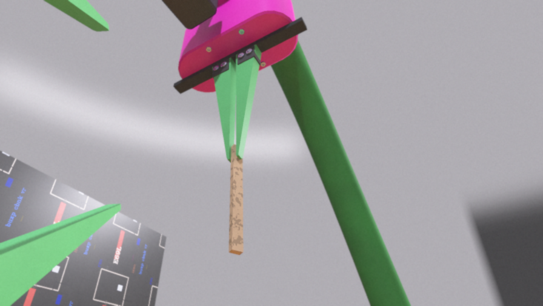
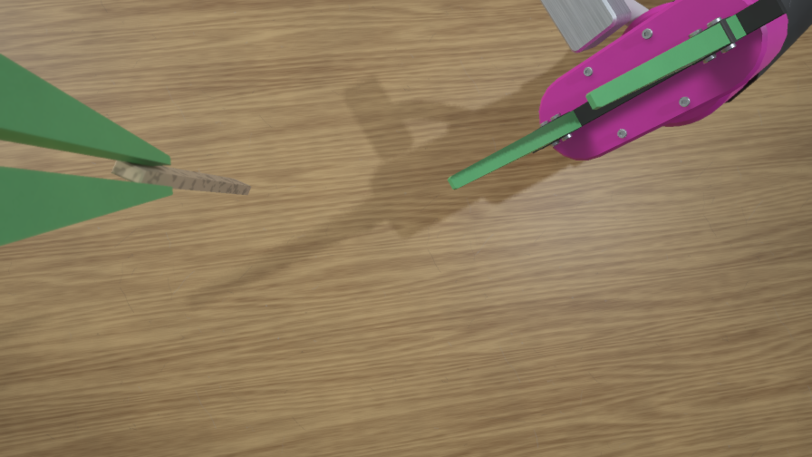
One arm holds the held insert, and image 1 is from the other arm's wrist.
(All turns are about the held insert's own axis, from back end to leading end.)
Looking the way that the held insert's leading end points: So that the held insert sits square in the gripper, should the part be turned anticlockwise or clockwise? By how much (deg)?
Anticlockwise, 27 degrees
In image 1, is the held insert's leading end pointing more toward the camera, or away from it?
Toward
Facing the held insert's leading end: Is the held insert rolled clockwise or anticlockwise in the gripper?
Anticlockwise
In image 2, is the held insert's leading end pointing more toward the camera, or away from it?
Away
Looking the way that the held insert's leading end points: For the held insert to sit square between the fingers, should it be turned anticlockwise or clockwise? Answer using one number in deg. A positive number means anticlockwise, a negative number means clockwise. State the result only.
+27
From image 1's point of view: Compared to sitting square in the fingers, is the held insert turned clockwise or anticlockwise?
Anticlockwise
